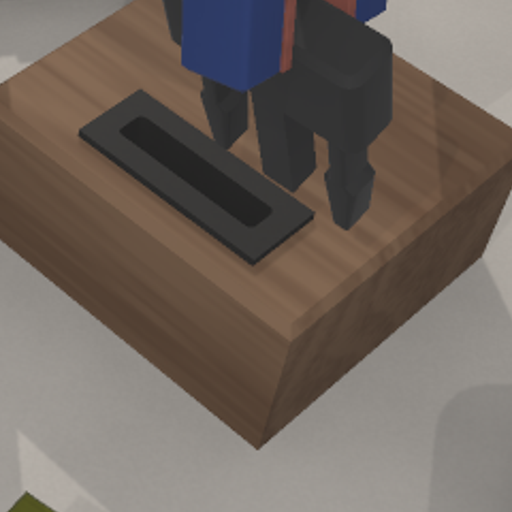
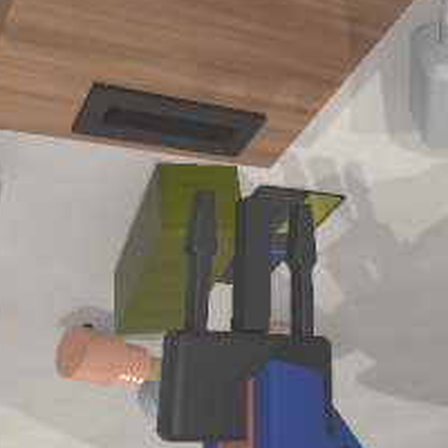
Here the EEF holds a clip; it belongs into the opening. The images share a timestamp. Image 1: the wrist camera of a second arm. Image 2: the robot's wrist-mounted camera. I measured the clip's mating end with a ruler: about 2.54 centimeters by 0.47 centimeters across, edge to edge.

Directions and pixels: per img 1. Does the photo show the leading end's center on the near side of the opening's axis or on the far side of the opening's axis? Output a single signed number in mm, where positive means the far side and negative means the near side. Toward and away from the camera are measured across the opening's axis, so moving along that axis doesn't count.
-9.5

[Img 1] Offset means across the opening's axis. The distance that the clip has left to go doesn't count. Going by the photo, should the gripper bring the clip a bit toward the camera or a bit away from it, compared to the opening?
A bit away from the camera, 9.5 mm.

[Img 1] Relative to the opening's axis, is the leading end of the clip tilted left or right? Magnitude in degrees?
11° right

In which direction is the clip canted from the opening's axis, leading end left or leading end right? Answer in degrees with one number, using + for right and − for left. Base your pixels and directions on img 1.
11

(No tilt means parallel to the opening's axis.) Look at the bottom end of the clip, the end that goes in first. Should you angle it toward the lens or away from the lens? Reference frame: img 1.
toward

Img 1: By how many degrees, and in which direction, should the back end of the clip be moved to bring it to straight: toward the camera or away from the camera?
16°, away from the camera
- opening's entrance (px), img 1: (194,170)
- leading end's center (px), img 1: (290,172)
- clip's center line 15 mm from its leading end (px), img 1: (282,111)
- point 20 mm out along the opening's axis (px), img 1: (214,65)
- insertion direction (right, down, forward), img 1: [-0.03, 0.62, 0.79]
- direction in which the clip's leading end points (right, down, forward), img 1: [0.24, 0.41, 0.88]
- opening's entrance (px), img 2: (171,126)
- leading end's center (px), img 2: (253,199)
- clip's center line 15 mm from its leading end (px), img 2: (251,286)
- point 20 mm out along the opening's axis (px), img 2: (180,223)
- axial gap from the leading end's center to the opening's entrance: 12.7 mm
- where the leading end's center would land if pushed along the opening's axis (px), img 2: (243,142)
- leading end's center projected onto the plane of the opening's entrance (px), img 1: (273,236)

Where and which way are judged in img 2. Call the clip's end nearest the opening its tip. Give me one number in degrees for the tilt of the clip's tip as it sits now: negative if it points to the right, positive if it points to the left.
-11°

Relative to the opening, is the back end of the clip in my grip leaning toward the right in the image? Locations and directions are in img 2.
No
